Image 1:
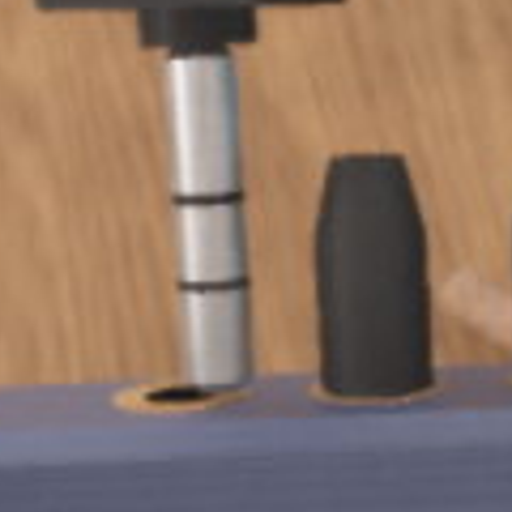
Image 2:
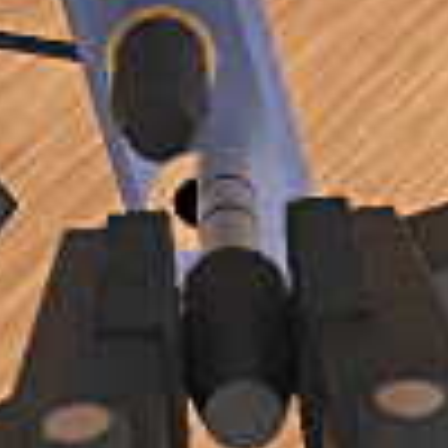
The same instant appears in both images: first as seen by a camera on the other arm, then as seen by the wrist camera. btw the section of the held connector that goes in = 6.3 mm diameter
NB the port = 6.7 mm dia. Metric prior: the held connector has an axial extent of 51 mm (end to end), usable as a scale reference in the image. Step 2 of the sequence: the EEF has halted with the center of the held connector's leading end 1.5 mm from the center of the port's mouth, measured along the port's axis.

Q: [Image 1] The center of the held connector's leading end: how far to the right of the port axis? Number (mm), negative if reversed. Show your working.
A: Tip at [221, 386], port at [180, 395]
Gap along the axis ≈ 1.5 mm
Pushed straight in, it lands at [222, 403]
Its miss has a component of 40.6 px to the right
Scale that way ≈ 11.19 px/mm
Offset = 40.6 / 11.19 = 3.6 mm
=> 3.6
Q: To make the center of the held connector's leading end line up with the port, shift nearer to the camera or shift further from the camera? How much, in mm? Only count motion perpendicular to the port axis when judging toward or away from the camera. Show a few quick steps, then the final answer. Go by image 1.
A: Image 1: tip at [221, 386], port at [180, 395]
Image 2: tip at [223, 167], port at [202, 202]
Let g be the gap along the axis, d the offset away from image 1's camera, and s the offset to the right in image 1
s ≈ 3.6 mm
In image 1 it looks 0.4 mm out along the axis: 0.97 g + 0.24 d = 0.4
In image 2 it looks 2.6 mm across the axis (right is positive): -0.94 d - 0.34 s = 2.6
Solving: g = 1.4 mm, d = -4.1 mm
=> 4.1 mm further
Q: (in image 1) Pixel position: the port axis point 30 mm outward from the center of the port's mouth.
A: [158, 64]
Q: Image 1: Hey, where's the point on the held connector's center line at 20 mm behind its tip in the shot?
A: [206, 161]
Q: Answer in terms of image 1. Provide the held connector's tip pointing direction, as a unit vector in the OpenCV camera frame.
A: [0.05, 0.99, 0.13]
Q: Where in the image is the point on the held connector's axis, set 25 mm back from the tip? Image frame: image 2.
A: [232, 271]
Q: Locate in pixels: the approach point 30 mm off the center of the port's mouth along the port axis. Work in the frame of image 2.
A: [208, 334]
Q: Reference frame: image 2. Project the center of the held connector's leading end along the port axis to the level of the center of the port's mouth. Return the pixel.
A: [223, 162]
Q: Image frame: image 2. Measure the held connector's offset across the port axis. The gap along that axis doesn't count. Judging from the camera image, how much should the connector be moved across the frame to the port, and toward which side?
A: 2.7 mm toward the left
